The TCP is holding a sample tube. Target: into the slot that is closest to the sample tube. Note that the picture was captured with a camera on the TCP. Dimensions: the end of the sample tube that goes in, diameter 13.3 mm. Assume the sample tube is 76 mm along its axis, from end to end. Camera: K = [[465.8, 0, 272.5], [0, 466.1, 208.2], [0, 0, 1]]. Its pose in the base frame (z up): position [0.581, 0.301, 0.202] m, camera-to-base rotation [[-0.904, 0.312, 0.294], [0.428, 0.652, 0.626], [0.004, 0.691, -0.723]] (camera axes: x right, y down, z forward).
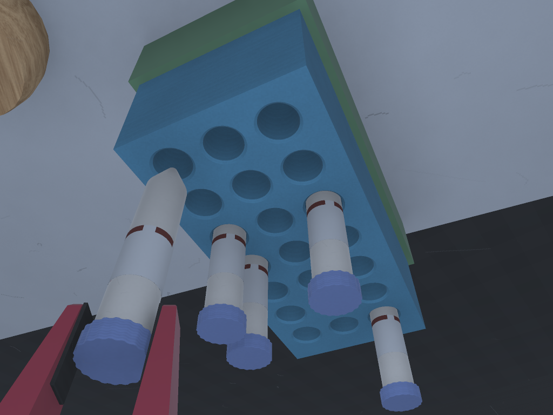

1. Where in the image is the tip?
(172, 171)

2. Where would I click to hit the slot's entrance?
(172, 166)

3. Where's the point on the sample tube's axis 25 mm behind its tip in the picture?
(158, 215)

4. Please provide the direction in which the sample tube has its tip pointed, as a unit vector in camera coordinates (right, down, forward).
[0.00, -0.60, 0.80]

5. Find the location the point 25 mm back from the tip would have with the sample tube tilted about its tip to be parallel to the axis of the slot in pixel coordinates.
(160, 223)

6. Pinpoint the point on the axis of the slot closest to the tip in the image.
(171, 169)

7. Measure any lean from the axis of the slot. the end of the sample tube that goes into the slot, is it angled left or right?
right

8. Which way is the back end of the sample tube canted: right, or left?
It's canted left.

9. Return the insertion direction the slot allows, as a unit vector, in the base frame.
[0.00, 0.00, -1.00]

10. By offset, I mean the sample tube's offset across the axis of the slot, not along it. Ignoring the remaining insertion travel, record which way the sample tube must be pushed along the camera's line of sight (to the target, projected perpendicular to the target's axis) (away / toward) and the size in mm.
Toward, 0.9 mm

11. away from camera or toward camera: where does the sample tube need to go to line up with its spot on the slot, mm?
toward camera, 0.9 mm

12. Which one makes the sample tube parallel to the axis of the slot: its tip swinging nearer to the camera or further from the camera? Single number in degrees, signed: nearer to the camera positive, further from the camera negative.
6.6

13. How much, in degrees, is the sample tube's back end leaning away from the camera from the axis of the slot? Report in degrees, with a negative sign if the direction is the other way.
-6.6

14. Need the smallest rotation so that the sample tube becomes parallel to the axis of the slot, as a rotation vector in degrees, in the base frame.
[-6, 3, 0]

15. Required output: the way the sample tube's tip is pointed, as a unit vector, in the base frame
[0.05, 0.11, -0.99]

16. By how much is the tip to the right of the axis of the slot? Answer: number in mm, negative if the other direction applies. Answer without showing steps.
0.4
